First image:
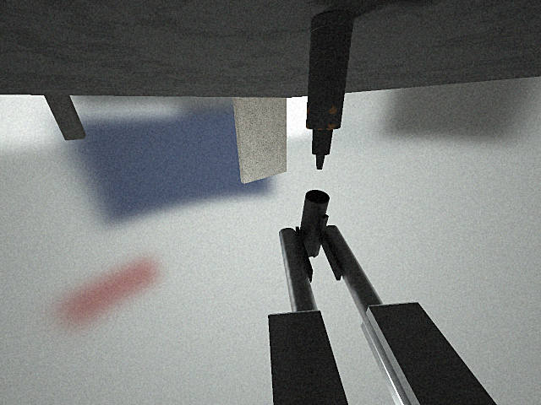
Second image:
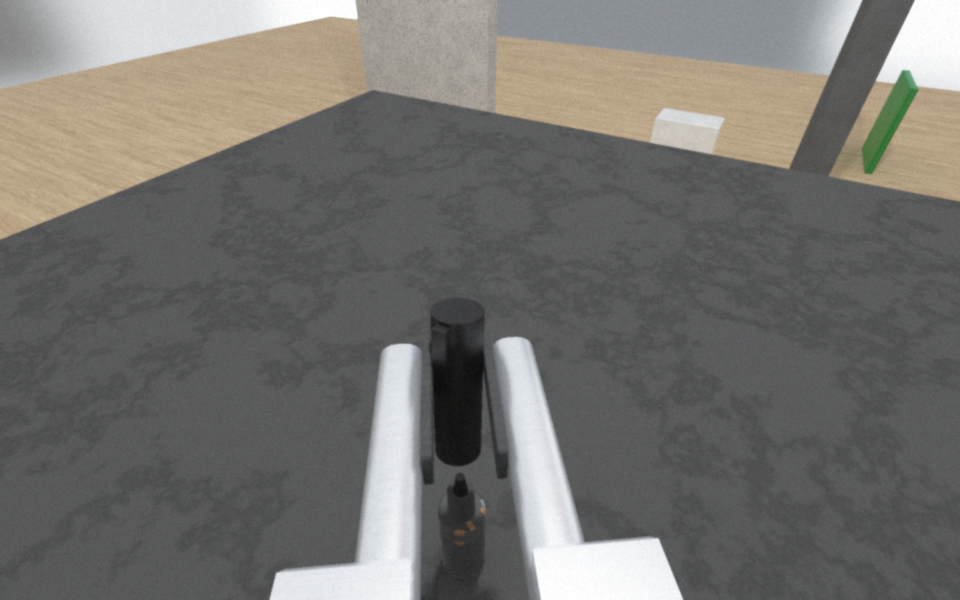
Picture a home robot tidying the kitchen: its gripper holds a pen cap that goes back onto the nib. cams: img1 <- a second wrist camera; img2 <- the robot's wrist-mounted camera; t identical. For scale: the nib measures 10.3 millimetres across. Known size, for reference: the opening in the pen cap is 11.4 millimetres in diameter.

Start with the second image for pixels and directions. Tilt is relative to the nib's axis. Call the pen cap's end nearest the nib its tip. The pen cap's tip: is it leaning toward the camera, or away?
toward
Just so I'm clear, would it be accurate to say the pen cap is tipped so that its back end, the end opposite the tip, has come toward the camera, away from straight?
No
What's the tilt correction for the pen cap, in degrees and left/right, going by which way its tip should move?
2° right
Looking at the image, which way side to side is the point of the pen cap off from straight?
Left
